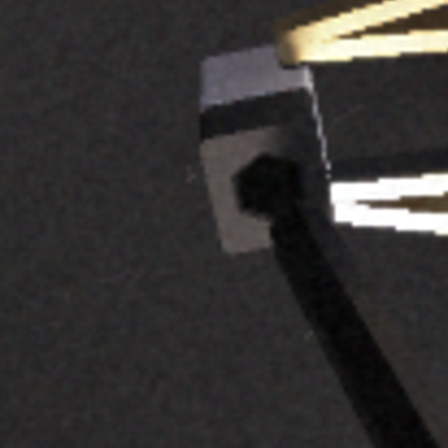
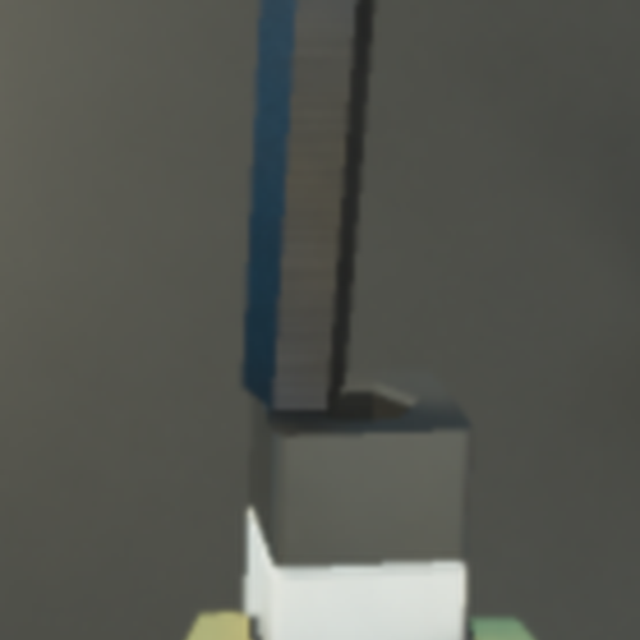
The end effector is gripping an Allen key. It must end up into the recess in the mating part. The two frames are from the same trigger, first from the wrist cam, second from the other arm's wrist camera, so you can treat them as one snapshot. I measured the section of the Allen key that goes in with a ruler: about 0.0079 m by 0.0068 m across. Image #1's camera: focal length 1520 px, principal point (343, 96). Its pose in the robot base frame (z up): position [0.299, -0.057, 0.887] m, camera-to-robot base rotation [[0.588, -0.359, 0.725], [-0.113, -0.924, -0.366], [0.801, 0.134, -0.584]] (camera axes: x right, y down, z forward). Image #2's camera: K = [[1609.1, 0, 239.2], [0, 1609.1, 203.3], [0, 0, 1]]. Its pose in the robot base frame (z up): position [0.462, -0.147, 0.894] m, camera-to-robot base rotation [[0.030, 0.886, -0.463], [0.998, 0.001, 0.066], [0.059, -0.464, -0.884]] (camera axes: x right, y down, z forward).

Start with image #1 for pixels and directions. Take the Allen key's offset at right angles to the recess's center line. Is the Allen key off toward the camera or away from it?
away

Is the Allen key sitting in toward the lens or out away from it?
out

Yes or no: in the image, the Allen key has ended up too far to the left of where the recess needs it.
No

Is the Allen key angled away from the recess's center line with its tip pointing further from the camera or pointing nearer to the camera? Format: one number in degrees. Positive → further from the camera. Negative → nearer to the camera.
1

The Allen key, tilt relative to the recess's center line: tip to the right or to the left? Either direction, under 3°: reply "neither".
left

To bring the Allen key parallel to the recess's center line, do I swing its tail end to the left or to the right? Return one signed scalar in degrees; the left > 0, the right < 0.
11

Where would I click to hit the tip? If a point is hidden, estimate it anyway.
(298, 232)

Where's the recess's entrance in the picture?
(269, 187)

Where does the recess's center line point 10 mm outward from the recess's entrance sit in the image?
(271, 225)

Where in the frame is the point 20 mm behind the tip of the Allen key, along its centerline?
(342, 308)

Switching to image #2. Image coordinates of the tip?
(293, 391)

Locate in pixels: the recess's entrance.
(357, 401)

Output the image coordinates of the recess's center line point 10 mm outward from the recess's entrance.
(361, 276)

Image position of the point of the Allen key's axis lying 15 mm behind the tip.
(304, 209)

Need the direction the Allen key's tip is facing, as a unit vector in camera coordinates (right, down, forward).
[-0.04, 0.92, 0.40]

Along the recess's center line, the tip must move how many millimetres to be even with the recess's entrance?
2 mm

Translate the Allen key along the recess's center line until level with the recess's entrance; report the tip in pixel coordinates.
(292, 414)

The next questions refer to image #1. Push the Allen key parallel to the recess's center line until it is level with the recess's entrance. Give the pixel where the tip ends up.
(297, 225)

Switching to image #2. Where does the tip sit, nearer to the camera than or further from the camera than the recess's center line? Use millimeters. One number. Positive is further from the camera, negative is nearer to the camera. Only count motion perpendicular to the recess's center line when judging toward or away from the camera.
-3

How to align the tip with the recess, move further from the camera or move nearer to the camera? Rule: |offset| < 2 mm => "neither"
further

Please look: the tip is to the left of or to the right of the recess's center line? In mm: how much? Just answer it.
5 mm left

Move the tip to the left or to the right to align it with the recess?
right
